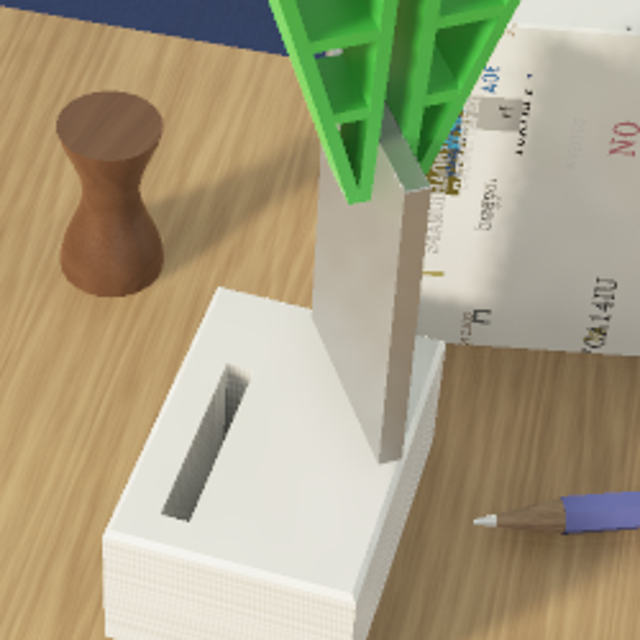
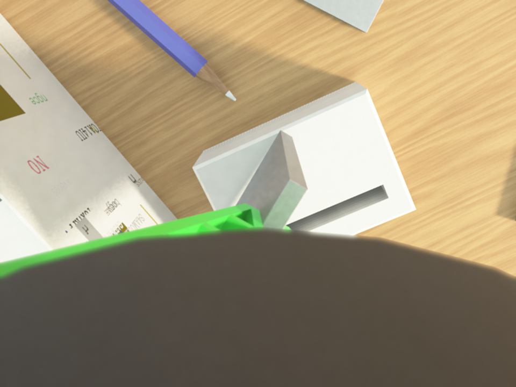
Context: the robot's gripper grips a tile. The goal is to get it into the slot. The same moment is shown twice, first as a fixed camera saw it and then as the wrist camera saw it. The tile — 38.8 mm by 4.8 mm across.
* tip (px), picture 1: [355, 387]
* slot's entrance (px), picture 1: [208, 440]
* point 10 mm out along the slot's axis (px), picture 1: [209, 404]
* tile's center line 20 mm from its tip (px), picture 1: [361, 317]
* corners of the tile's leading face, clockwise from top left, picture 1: [311, 318], [334, 312], [402, 459], [378, 465]
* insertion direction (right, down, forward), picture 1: [-0.06, 0.71, 0.70]
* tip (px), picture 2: [258, 179]
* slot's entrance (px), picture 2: [334, 212]
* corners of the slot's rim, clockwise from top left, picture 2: [281, 226], [383, 184], [389, 198], [288, 239]
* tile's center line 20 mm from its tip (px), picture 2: [257, 194]
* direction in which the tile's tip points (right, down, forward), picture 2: [0.01, -0.27, 0.96]
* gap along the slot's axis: 2.2 mm
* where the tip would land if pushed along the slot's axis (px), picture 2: [258, 178]
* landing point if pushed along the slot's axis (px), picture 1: [354, 394]

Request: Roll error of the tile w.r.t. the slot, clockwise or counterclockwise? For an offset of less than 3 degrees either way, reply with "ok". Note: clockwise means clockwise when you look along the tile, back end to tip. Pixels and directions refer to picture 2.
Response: counterclockwise

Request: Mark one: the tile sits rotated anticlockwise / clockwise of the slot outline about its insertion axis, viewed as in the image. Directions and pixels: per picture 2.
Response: anticlockwise

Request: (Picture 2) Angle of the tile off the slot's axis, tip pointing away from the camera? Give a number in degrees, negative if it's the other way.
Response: 1

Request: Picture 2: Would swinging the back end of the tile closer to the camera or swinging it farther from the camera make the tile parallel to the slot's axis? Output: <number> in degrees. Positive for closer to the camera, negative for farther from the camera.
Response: -1

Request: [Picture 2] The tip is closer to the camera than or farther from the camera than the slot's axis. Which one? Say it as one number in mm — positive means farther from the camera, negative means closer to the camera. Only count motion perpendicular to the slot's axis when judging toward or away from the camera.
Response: -15.4

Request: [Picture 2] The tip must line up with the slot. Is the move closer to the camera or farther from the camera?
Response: farther

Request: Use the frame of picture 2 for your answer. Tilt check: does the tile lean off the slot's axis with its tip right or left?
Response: left

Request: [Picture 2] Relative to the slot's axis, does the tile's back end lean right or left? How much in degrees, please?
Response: 2 degrees right

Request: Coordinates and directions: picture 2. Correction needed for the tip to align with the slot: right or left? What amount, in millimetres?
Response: 26.3 mm right

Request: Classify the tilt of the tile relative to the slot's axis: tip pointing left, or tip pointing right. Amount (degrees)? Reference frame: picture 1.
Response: 1 degree right

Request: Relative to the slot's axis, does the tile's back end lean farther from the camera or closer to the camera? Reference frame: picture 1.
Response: closer

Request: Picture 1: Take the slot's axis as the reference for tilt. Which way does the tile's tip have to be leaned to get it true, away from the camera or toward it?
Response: Toward
